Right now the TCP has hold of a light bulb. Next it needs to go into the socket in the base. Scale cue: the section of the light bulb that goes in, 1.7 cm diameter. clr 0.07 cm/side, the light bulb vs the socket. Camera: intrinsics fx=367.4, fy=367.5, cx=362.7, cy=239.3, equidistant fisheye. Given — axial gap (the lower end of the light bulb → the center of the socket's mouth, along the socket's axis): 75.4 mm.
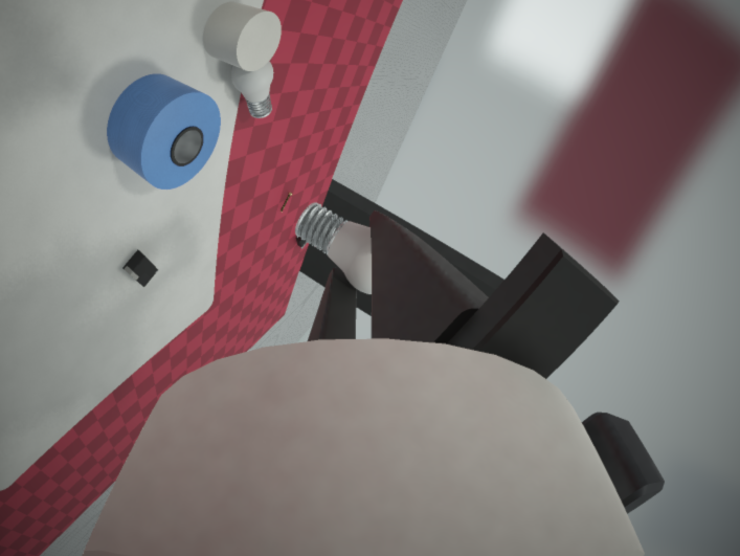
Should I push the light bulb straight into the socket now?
Yes. It's lined up and straight, so slide it straight in.
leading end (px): (306, 218)
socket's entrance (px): (188, 146)
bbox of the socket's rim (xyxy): [174, 130, 201, 163]
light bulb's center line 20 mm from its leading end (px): (345, 242)
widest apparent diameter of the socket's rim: 36 px
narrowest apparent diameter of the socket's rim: 22 px
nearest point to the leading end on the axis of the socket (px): (305, 219)
